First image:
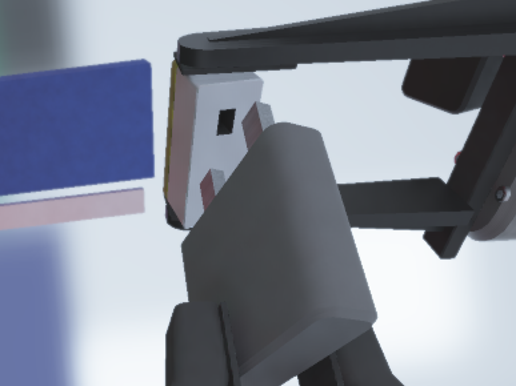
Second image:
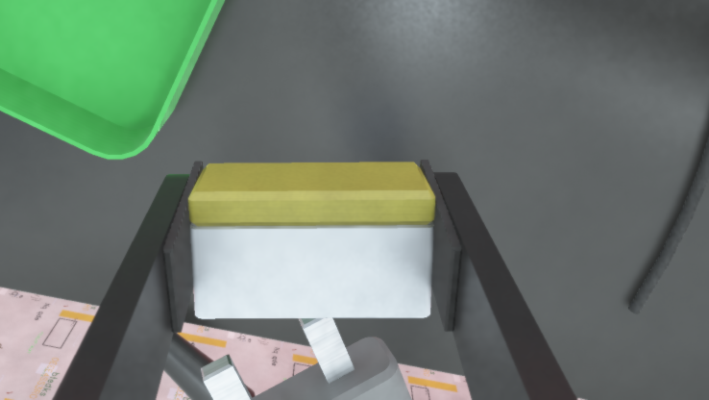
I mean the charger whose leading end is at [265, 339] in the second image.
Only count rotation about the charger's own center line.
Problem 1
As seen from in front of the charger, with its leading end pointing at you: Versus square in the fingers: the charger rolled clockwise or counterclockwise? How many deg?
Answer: Counterclockwise, 16°
